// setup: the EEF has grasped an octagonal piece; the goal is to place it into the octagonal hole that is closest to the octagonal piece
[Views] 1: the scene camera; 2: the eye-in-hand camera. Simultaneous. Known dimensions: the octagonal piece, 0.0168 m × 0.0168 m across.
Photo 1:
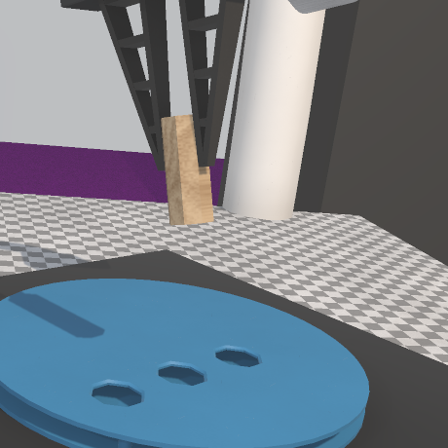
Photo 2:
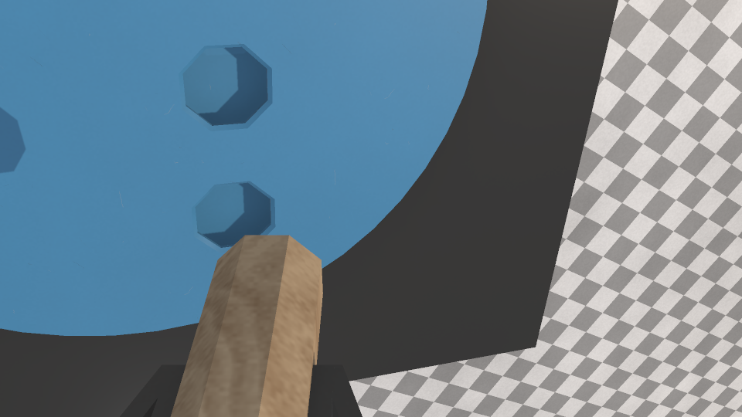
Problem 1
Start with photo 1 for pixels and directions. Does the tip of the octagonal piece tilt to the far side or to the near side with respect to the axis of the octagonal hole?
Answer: Near side
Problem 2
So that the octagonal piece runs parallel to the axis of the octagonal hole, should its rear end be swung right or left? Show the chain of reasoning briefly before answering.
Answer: Tip at (191, 222)
30 mm back along its center line: (185, 146)
If it were straight, that would be at (202, 147)
The difference has a component of 17.3 px left
At about 2.59 px/mm, that's 17.3 / 2.59 = 6.7 mm
Its rear end leans asin(6.7 / 30) = 13° that way, so its tip points right
=> Right
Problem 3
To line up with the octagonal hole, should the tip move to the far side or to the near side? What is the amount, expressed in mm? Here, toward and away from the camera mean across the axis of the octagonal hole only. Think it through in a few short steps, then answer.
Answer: Photo 1: tip at (191, 222), octagonal hole at (181, 372)
Photo 2: tip at (271, 276), octagonal hole at (227, 88)
Let g be the gap along the axis, d the offset away from photo 1's camera, and s the offset to the right in photo 1
s ≈ -4.6 mm
In photo 1 it looks 58.1 mm out along the axis: 0.91 g + 0.42 d = 58.1
In photo 2 it looks 31.0 mm out along the axis: 0.4 g - 0.81 d - 0.42 s = 31.0
Solving: g = 65.5 mm, d = -3.5 mm
=> 3.5 mm to the far side
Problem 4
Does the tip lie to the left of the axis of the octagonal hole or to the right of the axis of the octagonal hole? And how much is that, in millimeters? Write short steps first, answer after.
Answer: Tip at (191, 222), octagonal hole at (181, 372)
Gap along the axis ≈ 65.5 mm
Pushed straight in, it lands at (169, 374)
Its miss has a component of 11.2 px left
Scale that way ≈ 2.42 px/mm
Offset = 11.2 / 2.42 = 4.6 mm
=> 4.6 mm left
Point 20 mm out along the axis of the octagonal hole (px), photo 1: (188, 328)
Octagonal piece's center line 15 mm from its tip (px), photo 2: (259, 340)
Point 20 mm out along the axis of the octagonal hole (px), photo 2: (238, 125)
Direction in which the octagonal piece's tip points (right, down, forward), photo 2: [0.00, -0.54, 0.84]
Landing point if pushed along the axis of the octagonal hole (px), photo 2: (222, 111)
